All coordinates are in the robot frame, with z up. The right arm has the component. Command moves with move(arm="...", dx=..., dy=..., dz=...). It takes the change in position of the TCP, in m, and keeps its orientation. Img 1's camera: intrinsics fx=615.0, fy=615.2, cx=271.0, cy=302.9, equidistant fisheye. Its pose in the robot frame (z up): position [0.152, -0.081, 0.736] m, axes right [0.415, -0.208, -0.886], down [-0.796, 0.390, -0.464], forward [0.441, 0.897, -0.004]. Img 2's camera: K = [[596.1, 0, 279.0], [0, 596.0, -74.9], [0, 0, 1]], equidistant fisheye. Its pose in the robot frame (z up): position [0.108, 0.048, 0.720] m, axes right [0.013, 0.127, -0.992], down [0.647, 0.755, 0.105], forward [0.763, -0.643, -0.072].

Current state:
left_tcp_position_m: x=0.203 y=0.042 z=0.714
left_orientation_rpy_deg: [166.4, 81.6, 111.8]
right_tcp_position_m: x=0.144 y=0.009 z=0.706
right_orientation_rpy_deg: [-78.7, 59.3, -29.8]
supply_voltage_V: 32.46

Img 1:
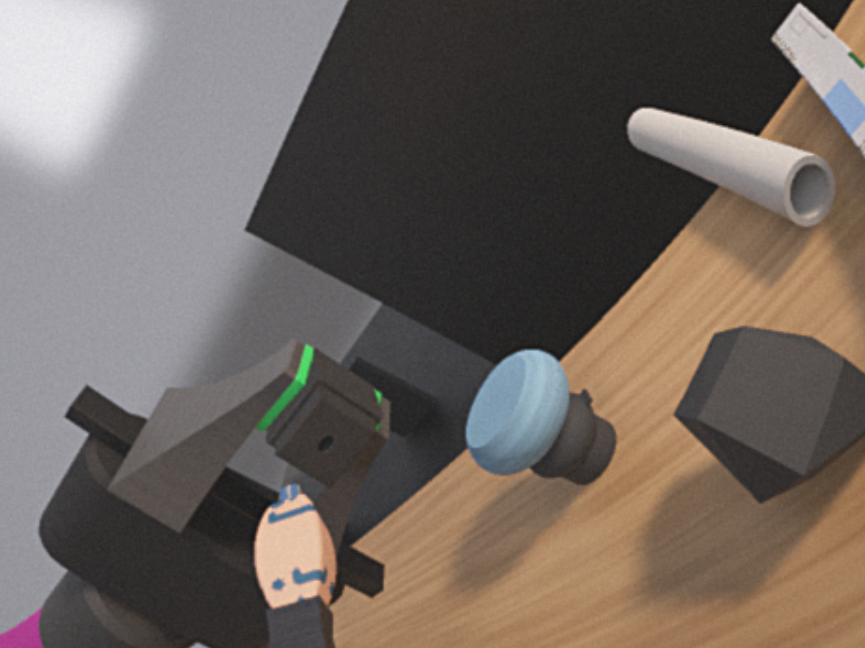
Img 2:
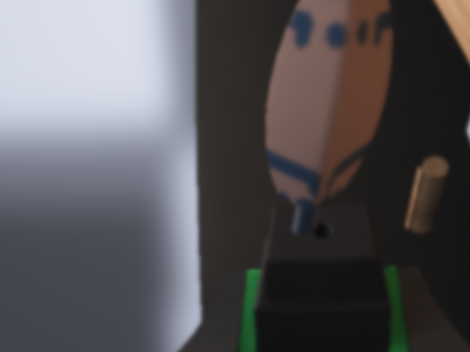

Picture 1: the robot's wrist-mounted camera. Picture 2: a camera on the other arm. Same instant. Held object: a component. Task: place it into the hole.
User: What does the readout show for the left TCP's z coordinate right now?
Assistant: 0.714 m

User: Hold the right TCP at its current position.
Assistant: move(arm="right", dx=0.000, dy=0.000, dz=0.000)

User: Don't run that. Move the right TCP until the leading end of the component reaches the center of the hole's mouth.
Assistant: move(arm="right", dx=0.011, dy=-0.001, dz=-0.003)
